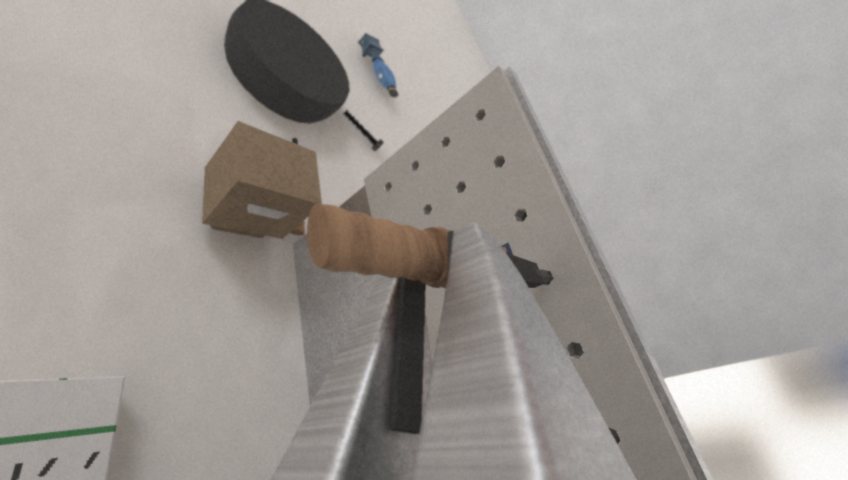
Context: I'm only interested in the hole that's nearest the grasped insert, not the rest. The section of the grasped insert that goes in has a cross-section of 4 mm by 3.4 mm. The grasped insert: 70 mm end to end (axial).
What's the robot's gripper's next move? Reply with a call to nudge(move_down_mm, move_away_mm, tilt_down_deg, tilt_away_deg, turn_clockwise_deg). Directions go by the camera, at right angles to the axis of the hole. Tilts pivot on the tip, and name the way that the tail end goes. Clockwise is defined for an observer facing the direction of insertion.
nudge(0.1, 0.1, 0, 0, 0)
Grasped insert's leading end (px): (543, 276)
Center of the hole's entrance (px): (545, 277)
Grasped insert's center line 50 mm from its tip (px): (419, 253)
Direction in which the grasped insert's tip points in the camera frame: [0.66, 0.16, 0.73]
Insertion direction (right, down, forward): [0.66, 0.16, 0.74]
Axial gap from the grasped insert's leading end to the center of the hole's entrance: 1.5 mm
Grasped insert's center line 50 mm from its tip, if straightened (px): (420, 254)
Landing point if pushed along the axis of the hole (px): (545, 277)
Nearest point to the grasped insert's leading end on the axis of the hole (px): (543, 277)
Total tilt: 0.3°
